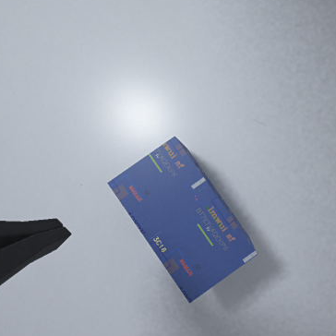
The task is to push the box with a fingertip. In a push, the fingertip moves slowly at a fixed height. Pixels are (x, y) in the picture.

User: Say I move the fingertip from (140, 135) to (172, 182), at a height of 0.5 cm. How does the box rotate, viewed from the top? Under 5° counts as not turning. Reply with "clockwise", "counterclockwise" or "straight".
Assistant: straight
